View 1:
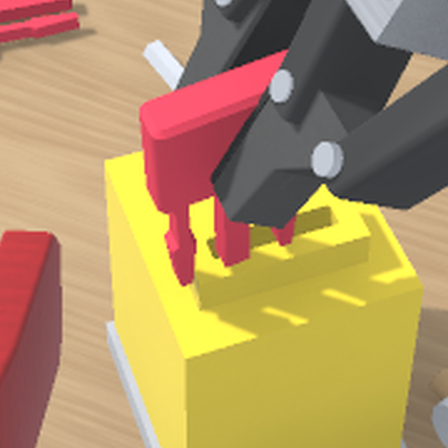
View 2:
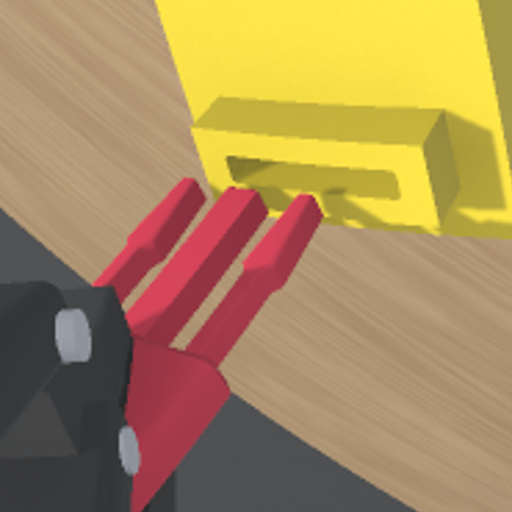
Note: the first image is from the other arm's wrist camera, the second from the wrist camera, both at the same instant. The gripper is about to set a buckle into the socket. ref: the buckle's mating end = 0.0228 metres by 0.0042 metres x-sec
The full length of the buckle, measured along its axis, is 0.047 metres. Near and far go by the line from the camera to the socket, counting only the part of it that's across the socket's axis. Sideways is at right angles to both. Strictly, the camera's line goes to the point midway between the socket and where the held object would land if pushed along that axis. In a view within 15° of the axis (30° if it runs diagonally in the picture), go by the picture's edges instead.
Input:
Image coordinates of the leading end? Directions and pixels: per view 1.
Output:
x=232, y=254
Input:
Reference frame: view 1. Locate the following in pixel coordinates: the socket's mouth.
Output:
x=272, y=231
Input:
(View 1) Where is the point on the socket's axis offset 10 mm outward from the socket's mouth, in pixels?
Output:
x=274, y=192
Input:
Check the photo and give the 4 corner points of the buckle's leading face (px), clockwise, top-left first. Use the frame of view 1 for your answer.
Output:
x=171, y=267, x=282, y=222, x=292, y=242, x=181, y=287
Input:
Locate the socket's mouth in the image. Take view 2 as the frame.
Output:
x=310, y=178
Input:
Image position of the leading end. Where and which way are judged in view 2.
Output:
x=250, y=197
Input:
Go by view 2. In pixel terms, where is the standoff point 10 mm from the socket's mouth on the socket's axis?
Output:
x=270, y=230
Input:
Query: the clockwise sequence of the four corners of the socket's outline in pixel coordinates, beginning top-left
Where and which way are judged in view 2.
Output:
x=224, y=155, x=395, y=171, x=402, y=200, x=233, y=182
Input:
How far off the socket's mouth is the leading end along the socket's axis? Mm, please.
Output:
1.2 mm
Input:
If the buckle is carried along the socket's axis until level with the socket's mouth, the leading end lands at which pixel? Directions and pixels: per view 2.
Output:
x=255, y=191
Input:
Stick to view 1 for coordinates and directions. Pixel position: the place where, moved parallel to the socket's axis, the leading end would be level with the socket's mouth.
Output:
x=232, y=259
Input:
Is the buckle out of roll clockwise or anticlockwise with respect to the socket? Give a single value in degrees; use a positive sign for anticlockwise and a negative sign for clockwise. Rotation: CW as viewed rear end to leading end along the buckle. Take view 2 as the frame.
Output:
4
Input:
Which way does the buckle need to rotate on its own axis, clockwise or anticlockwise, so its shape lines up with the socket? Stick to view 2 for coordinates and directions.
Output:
clockwise
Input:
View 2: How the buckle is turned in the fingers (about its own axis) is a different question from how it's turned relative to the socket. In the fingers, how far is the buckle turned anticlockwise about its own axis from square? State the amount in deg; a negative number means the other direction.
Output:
4
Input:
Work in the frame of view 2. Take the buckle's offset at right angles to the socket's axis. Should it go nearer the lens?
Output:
Yes
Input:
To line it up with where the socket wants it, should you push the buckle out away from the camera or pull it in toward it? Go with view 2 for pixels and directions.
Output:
Pull in
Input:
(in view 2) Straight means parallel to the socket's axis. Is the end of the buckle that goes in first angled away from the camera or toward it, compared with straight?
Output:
toward
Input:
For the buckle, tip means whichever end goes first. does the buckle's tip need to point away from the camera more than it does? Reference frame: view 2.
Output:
yes
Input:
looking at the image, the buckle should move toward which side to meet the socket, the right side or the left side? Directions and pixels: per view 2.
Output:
the right side
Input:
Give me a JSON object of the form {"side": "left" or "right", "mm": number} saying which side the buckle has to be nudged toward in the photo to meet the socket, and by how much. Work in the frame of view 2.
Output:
{"side": "right", "mm": 4.4}
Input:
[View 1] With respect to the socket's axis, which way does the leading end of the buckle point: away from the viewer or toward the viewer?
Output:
away
